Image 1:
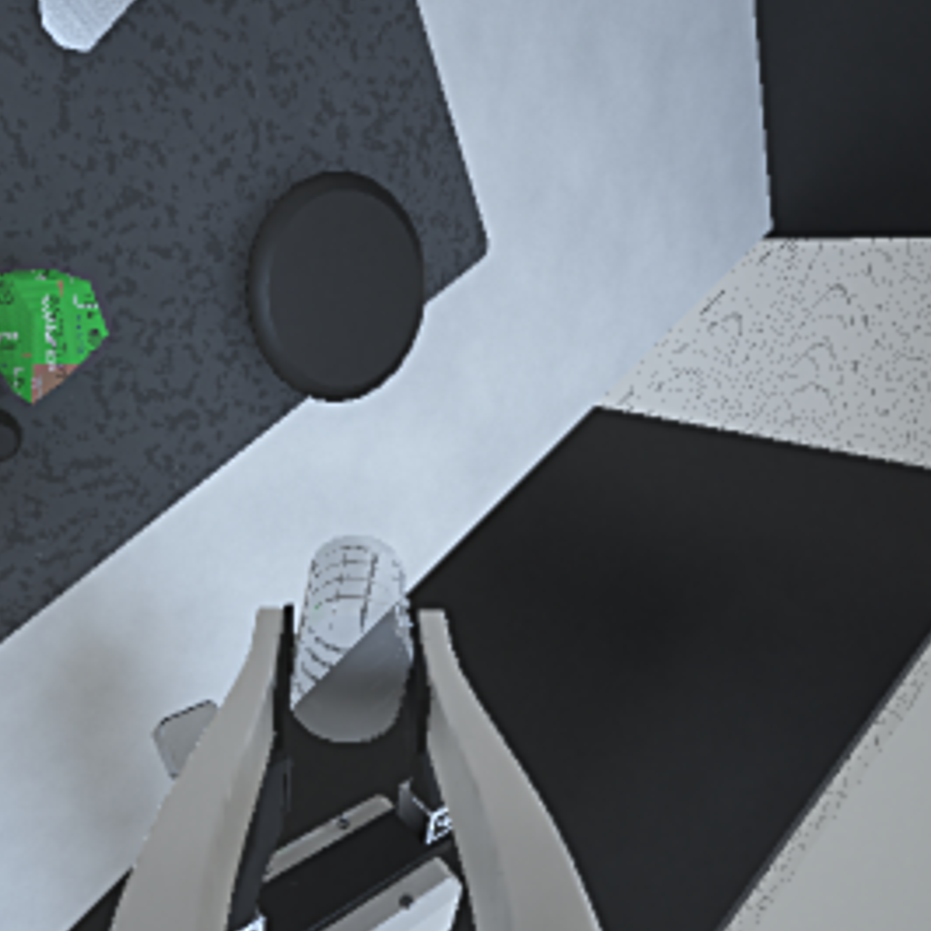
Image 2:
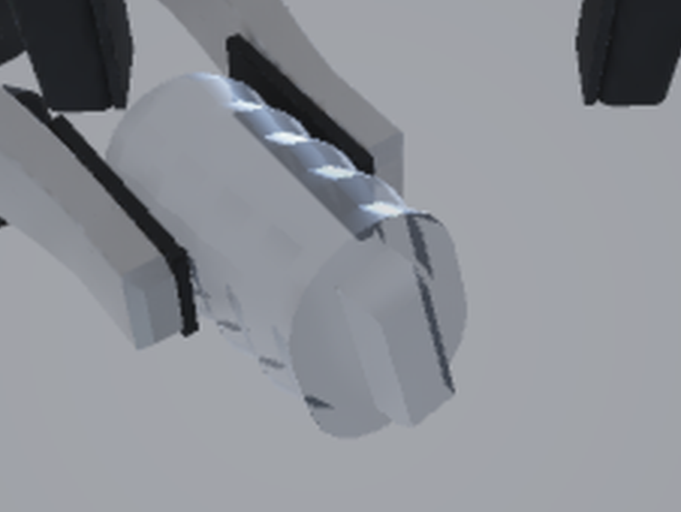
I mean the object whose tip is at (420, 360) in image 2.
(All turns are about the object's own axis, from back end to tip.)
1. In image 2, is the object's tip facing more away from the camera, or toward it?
Toward
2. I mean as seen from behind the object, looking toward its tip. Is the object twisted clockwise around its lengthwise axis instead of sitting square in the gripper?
Yes
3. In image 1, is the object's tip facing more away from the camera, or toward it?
Away
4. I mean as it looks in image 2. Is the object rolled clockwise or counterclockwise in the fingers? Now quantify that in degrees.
9° counterclockwise
